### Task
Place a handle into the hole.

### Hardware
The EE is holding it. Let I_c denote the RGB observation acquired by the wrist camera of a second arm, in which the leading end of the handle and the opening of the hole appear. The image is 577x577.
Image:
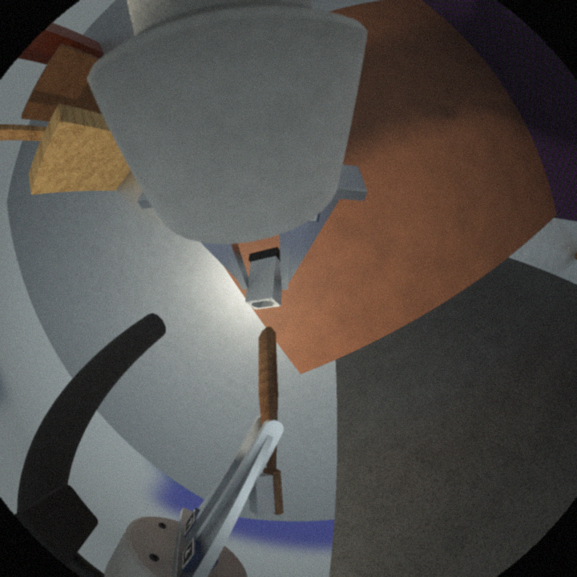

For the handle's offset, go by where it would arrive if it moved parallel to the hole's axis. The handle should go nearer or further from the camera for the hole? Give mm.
Further, 18.8 mm.
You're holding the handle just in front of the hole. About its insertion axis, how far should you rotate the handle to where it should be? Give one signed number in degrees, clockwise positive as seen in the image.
+34°
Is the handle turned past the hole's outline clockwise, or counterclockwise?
counterclockwise
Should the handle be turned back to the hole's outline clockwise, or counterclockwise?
clockwise
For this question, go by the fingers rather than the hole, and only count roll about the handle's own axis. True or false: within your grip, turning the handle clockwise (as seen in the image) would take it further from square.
True
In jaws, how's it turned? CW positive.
+14°
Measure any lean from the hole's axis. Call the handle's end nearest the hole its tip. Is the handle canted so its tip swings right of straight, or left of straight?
Left
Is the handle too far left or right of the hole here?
right
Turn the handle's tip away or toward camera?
toward
